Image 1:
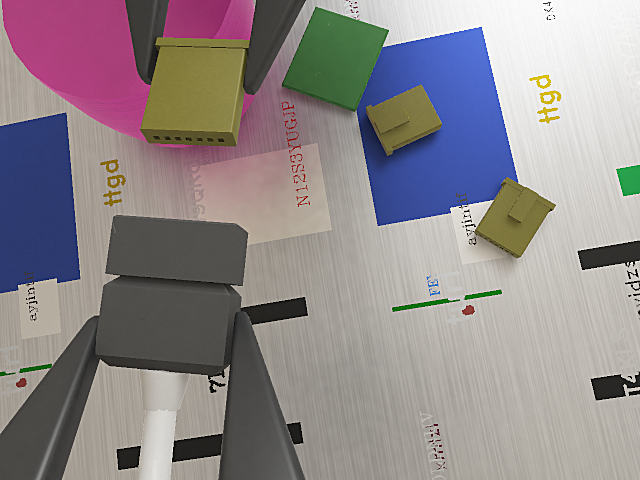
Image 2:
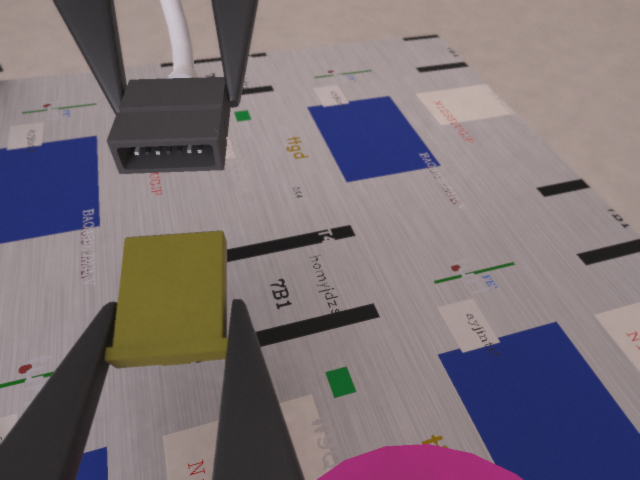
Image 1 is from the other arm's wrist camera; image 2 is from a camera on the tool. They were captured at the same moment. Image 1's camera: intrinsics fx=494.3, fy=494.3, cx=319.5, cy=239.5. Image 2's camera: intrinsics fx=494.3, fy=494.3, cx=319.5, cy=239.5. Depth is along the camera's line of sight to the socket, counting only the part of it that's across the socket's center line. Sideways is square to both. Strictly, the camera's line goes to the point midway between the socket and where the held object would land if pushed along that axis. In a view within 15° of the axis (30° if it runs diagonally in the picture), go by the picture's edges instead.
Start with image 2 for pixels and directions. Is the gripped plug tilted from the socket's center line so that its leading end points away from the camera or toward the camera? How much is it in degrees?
toward, 13 deg

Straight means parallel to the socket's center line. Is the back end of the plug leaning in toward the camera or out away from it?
away

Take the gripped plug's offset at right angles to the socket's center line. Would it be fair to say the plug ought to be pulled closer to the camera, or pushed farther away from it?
pulled

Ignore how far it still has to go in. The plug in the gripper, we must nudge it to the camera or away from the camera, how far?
To the camera, 4.1 mm.

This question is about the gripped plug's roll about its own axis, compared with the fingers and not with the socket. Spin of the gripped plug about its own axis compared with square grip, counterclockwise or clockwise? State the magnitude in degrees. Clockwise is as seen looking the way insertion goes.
clockwise, 1 deg

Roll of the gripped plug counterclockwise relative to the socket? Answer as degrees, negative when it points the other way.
1

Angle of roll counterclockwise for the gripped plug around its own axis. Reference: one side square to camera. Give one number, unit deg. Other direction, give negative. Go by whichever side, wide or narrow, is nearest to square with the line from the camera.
15

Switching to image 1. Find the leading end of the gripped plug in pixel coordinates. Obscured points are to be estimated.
(188, 139)

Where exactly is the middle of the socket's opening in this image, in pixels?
(183, 222)

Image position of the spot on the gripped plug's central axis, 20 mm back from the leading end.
(205, 53)

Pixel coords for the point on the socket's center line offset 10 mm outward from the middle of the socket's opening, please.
(190, 165)

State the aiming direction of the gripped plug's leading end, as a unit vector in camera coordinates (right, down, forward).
[-0.07, 0.92, -0.38]

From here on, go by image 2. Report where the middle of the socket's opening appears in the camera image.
(167, 157)

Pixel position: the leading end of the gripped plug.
(177, 239)

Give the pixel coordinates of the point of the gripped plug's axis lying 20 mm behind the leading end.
(171, 350)

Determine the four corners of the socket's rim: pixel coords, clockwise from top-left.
(115, 147), (211, 144), (216, 166), (123, 169)

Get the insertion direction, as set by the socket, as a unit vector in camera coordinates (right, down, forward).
[-0.06, -0.74, 0.67]

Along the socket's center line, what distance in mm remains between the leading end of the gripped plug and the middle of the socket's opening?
16.4 mm

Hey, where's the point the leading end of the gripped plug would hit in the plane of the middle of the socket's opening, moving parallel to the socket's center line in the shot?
(187, 178)

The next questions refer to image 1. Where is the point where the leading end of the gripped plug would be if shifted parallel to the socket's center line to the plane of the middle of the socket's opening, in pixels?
(178, 227)

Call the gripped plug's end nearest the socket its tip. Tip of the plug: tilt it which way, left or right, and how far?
3° to the right

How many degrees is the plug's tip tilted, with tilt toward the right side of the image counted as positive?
-3°
